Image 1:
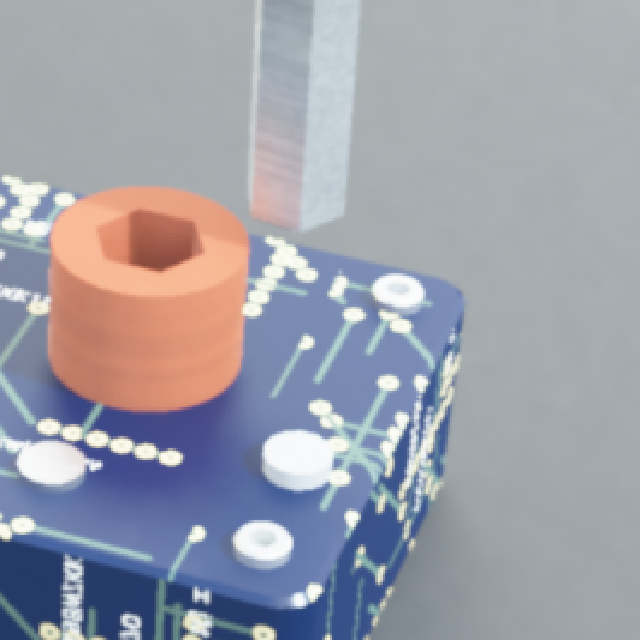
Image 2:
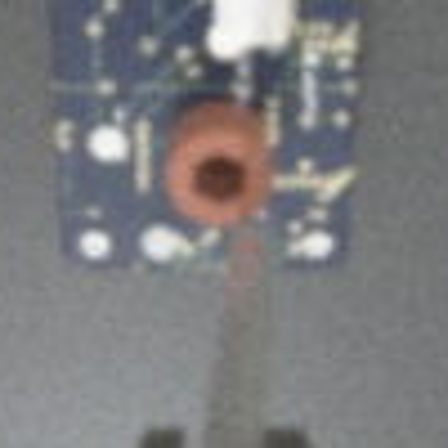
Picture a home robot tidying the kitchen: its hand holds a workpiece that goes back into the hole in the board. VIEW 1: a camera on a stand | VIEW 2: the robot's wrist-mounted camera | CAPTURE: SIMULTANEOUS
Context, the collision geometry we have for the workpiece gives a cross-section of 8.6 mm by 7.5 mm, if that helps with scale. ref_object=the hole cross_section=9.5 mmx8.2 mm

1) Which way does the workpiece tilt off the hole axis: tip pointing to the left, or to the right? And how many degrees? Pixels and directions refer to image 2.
Right, 5°

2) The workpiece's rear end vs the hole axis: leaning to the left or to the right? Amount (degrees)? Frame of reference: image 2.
Left, 5°

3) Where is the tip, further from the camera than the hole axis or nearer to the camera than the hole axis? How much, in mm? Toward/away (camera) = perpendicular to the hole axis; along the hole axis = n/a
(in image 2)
Further, 10.5 mm

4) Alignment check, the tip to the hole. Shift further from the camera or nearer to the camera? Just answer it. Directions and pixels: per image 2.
Nearer

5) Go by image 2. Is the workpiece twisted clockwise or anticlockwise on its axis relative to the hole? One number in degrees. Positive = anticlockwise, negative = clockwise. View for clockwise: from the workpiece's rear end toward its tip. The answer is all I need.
-8

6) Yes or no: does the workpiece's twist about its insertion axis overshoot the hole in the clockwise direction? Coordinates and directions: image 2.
Yes

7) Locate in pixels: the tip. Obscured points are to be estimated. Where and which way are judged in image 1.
(295, 204)

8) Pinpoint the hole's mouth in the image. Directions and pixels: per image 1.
(150, 240)

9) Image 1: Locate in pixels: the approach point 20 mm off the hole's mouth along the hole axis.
(160, 22)

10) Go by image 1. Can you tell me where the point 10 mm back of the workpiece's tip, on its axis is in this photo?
(301, 102)

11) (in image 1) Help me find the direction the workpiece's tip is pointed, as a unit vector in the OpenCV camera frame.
[-0.02, 0.71, 0.70]

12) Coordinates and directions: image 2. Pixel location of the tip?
(255, 247)

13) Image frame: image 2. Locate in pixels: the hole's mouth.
(220, 179)

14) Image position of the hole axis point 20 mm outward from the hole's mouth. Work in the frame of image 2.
(219, 241)

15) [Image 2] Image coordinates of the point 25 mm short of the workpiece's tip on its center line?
(245, 333)

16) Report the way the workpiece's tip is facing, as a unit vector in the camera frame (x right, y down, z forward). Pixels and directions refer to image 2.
[0.08, -0.31, 0.95]

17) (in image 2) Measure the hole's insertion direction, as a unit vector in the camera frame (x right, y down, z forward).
[0.00, -0.31, 0.95]

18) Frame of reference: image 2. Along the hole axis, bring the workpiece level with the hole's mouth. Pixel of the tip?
(255, 238)

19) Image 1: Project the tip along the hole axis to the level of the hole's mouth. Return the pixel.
(292, 234)

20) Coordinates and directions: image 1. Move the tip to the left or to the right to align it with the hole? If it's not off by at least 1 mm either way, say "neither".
Left

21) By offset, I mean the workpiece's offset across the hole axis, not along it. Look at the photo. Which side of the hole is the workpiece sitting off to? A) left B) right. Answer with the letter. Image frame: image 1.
B
